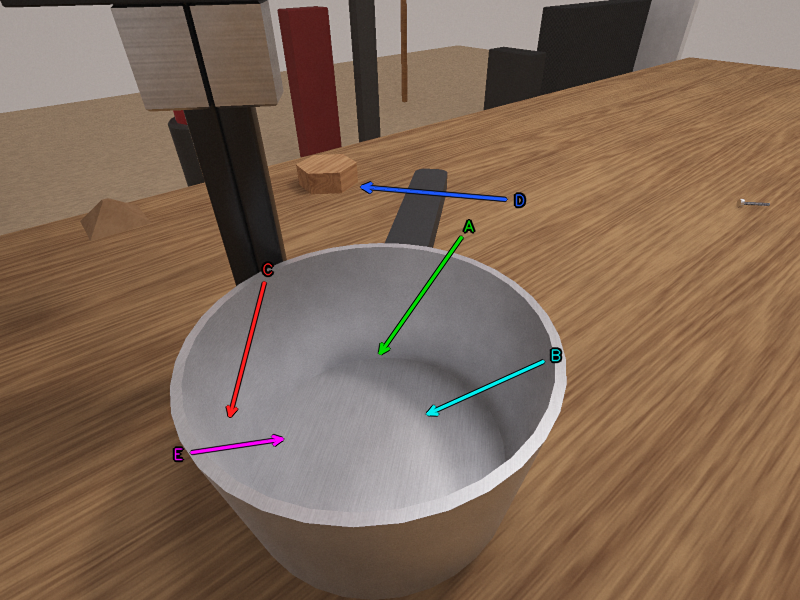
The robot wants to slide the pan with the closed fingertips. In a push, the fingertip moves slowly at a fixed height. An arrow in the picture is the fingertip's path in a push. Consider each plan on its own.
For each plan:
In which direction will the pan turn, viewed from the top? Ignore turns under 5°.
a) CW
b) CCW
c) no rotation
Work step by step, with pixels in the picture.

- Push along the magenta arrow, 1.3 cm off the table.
Center of mass: (380, 400)
Path: (191, 452) to (281, 439)
Looking along the push, its line passes 0.2 cm right of the center of mass.
That leaves almost no lever to turn it.
Answer: c

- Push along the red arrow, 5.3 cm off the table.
Center of mass: (380, 400)
Path: (264, 282) to (230, 415)
Looking along the push, its line passes 5.3 cm right of the center of mass.
Pushing on the right turns it counterclockwise.
Answer: b

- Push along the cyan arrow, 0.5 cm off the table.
Center of mass: (380, 400)
Path: (543, 361) to (428, 413)
Looking along the push, its line passes 0.1 cm left of the center of mass.
That leaves almost no lever to turn it.
Answer: c
